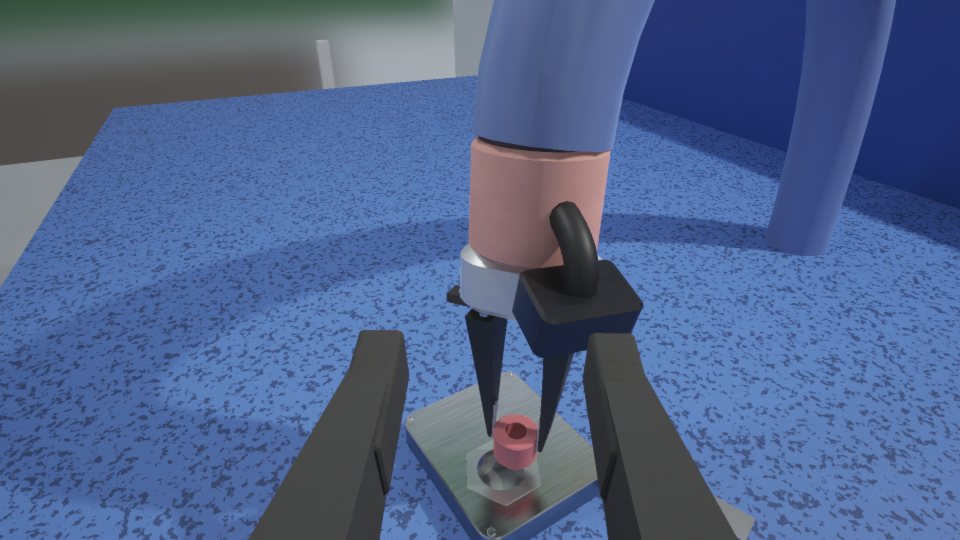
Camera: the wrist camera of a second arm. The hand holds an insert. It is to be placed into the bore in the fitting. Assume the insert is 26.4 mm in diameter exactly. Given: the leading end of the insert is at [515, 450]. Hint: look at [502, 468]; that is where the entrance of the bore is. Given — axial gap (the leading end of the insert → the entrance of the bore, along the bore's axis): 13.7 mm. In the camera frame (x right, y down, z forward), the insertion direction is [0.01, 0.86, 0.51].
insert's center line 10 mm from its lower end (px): [515, 439]
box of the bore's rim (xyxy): [480, 450, 524, 487]
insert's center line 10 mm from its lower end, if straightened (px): [515, 438]

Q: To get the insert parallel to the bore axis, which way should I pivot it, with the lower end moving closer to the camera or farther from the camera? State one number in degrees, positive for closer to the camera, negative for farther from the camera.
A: 2
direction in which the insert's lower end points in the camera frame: [0.00, 0.84, 0.54]

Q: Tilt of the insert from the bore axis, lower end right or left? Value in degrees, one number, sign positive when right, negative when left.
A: -1

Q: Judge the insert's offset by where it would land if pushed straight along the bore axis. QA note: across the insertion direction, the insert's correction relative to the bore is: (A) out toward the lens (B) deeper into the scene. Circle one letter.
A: A

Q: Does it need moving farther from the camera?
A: No.

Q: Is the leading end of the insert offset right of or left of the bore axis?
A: right
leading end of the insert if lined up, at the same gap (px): [502, 452]

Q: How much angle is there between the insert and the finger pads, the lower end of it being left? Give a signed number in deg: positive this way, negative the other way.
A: 1
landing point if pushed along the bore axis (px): [514, 466]
